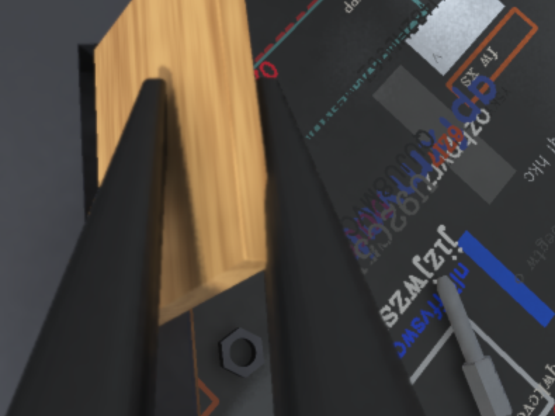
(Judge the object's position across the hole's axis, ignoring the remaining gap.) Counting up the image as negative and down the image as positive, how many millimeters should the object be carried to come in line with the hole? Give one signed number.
-4 mm
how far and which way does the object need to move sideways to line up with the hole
2 mm left
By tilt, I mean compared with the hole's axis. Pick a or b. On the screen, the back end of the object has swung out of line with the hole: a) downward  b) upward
b
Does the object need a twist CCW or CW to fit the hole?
It needs a 3.0° twist CCW.
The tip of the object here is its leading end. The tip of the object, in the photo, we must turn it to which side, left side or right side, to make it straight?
right
